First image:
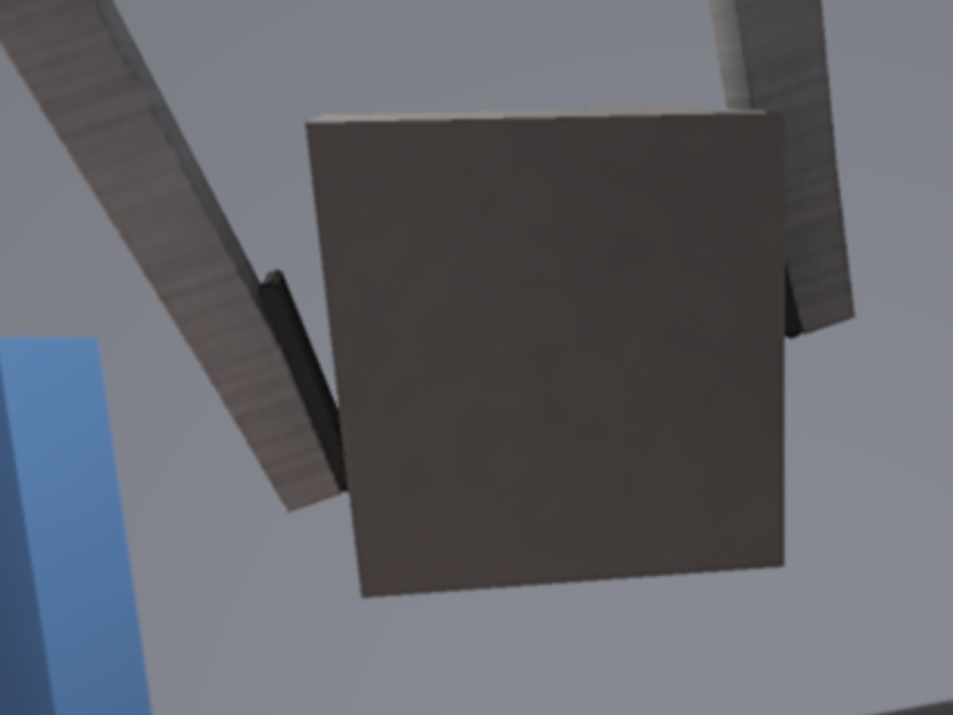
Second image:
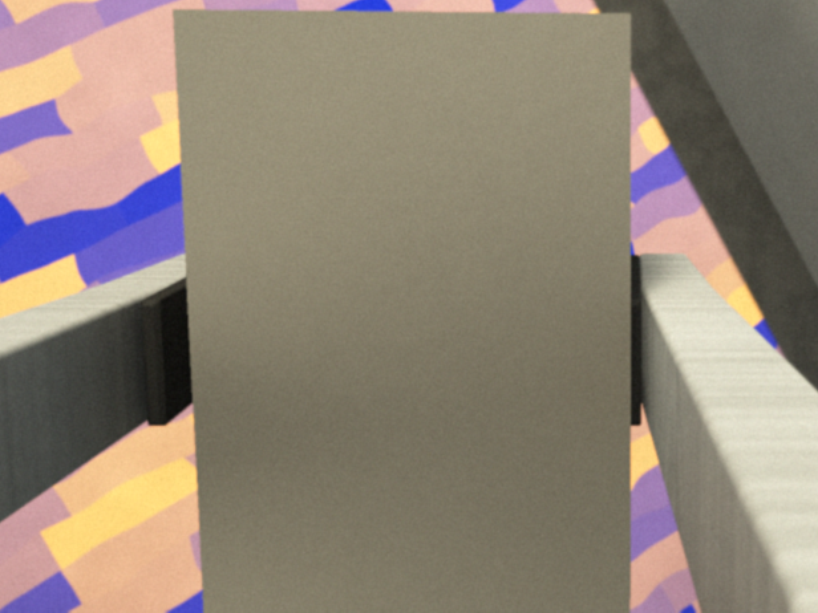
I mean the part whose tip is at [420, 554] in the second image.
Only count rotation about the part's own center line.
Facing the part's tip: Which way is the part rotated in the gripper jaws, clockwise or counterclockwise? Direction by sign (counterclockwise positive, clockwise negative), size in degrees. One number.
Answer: -16

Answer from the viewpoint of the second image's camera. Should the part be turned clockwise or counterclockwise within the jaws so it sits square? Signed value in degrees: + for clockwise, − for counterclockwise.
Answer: 16

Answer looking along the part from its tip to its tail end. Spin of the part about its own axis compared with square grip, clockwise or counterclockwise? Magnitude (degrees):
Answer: Clockwise, 16°

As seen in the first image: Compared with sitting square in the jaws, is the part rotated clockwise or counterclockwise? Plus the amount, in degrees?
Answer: Clockwise, 16°
